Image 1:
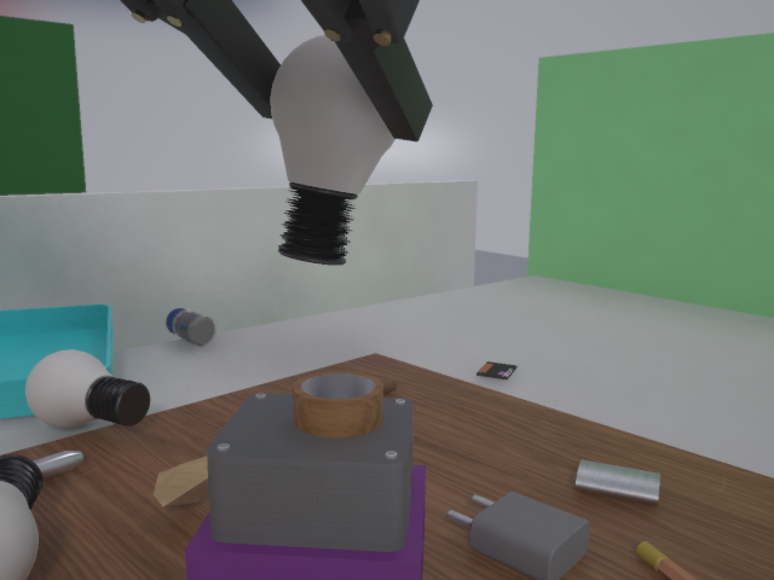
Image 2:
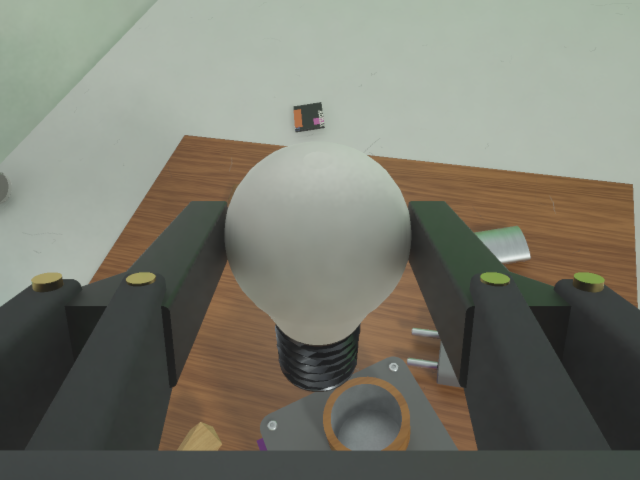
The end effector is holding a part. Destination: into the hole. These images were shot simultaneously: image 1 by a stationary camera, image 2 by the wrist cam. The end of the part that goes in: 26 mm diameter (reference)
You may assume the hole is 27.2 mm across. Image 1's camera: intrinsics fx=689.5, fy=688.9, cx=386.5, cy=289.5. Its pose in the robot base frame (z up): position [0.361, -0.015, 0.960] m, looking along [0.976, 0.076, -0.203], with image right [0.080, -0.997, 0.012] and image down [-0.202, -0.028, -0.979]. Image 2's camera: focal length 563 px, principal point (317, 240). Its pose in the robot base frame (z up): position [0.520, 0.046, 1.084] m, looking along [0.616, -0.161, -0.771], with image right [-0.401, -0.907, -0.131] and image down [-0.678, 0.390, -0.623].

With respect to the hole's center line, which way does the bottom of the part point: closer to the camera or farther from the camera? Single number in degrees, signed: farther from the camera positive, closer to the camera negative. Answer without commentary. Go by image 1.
-2
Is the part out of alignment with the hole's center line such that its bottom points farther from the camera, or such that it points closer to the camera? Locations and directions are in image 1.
closer
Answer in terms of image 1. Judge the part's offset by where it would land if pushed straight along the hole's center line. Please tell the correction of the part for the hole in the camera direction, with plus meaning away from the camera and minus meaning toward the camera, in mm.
-8.5 mm
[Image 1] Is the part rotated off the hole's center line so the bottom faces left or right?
left
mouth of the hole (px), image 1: (338, 385)
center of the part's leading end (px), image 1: (312, 258)
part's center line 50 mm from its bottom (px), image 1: (335, 119)
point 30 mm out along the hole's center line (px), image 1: (338, 306)
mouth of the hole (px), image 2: (366, 417)
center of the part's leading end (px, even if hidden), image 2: (317, 359)
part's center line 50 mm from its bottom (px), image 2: (317, 249)
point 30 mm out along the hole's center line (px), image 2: (360, 383)
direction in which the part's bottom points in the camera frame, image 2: [0.00, 0.72, 0.70]
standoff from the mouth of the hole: 46.0 mm
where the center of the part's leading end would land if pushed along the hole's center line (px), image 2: (333, 413)
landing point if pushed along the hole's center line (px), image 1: (313, 378)
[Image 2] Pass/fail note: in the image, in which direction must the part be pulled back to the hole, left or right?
Right
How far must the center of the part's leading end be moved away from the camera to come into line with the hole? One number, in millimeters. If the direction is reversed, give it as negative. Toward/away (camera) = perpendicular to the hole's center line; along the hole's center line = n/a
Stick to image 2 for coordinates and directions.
-4.2
